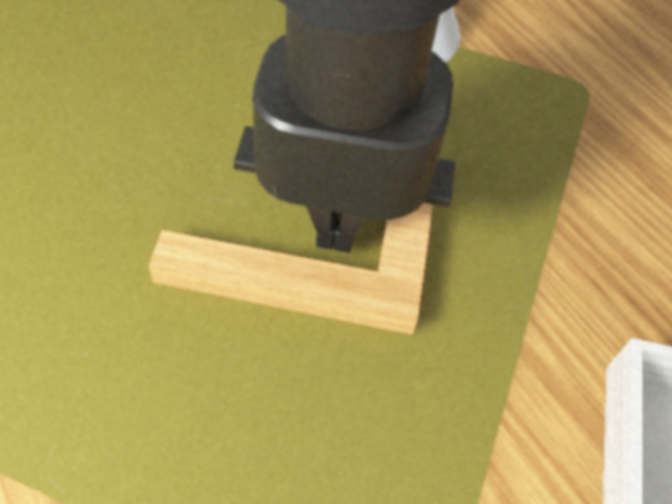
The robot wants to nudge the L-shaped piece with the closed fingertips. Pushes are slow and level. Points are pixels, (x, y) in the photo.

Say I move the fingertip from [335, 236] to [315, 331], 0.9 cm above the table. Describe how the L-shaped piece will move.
It slides along with almost no turn.
